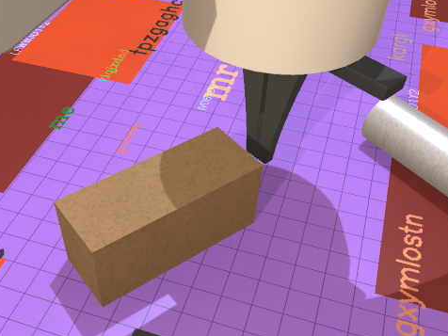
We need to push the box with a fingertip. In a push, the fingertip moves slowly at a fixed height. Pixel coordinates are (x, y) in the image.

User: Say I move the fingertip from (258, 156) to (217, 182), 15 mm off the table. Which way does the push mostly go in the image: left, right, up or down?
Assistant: left

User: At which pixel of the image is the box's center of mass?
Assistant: (162, 213)

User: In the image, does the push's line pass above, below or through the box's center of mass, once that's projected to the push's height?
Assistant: Through it

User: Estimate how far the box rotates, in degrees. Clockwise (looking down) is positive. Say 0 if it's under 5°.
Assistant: 0
